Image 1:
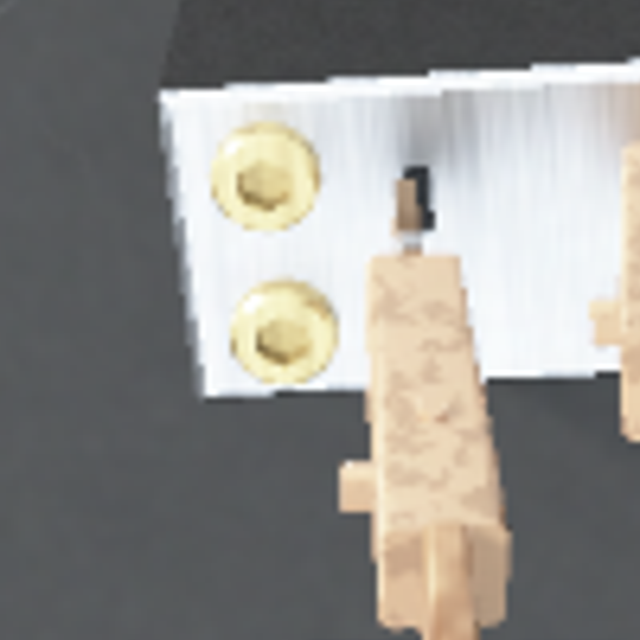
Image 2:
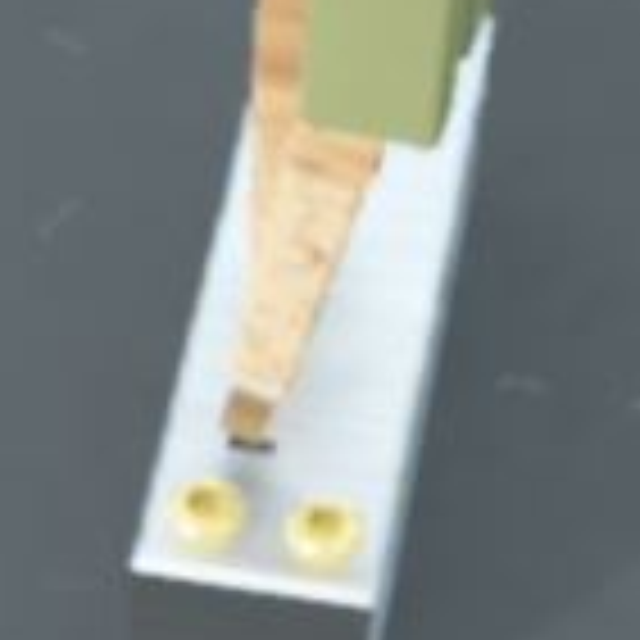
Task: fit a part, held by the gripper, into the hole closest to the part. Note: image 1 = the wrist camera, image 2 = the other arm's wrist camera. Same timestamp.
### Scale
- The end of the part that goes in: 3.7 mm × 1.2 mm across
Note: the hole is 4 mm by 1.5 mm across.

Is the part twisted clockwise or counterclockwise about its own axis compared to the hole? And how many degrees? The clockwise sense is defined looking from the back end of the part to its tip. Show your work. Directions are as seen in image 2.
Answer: Across its tip, its midline runs from (218, 423) to (261, 439)
Matched to the hole, that would run from (218, 425) to (262, 438)
So it's rolled about 6° clockwise
Final answer: 6° clockwise
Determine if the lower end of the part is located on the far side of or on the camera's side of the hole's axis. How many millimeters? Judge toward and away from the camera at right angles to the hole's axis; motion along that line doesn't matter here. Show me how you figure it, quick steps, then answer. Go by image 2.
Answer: Image 2: tip at (240, 431), hole at (251, 444)
Image 1: tip at (402, 204), hole at (419, 200)
Let g be the gap along the axis, d the offset away from image 2's camera, and s the offset to the right in image 2
s ≈ -1.0 mm
In image 2 it looks 1.0 mm out along the axis: 0.64 g + 0.77 d = 1.0
In image 1 it looks -0.8 mm across the axis (right is positive): 0.96 d + 0.29 s = -0.8
Solving: g = 2.2 mm, d = -0.5 mm
Final answer: 0.5 mm to the camera's side
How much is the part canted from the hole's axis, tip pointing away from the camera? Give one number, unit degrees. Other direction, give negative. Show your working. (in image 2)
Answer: If it were straight, the part would be seen about 40° from end-on
It's seen about 45° from end-on
Its back end leans 45 - 40 = 5° away from the camera, so its tip points towards the camera
Final answer: -5
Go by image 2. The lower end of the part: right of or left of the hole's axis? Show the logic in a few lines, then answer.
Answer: Tip at (240, 431), hole at (251, 444)
Gap along the axis ≈ 2.2 mm
Pushed straight in, it lands at (239, 449)
Its miss has a component of 12.0 px left
Scale that way ≈ 12.53 px/mm
Offset = 12.0 / 12.53 = 1.0 mm
Final answer: left
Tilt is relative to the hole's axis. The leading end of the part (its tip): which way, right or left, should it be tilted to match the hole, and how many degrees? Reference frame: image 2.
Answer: Right, 11°
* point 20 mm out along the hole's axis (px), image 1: (403, 380)
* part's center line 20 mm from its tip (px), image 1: (429, 445)
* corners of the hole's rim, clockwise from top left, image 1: (402, 168), (429, 166), (435, 231), (408, 233)
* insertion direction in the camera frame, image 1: [0.01, -0.43, 0.90]
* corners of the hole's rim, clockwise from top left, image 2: (228, 433), (277, 441), (274, 455), (225, 447)
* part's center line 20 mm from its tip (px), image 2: (302, 250)
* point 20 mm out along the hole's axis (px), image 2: (262, 272)
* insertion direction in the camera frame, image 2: [0.00, 0.56, 0.83]
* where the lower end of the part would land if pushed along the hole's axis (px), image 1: (404, 186)
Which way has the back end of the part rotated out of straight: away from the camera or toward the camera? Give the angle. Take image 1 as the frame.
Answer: Away from the camera, 9°
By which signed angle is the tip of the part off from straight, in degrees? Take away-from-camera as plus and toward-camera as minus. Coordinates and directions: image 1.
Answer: -9°
